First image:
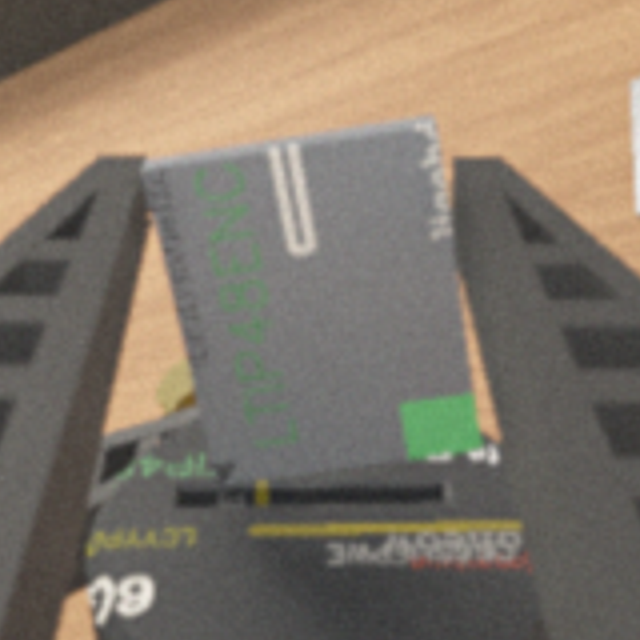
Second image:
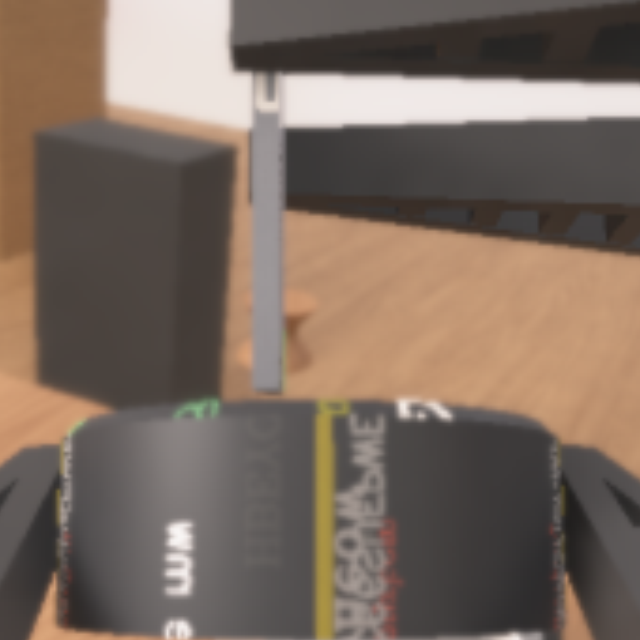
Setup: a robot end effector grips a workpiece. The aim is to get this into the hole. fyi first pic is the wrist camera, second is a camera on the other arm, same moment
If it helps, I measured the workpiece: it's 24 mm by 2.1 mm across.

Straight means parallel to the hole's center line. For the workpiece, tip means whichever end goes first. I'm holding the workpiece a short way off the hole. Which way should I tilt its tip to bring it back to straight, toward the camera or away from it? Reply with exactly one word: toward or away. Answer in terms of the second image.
toward
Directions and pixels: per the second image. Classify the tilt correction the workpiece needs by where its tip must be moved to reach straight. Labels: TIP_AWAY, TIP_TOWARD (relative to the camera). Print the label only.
TIP_TOWARD
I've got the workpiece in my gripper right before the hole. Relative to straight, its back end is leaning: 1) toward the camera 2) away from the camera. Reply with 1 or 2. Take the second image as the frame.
1
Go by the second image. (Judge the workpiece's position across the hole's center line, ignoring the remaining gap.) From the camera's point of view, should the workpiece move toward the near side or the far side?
Toward the near side.
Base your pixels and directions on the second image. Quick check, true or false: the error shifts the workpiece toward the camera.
False
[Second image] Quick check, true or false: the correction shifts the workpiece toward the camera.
True
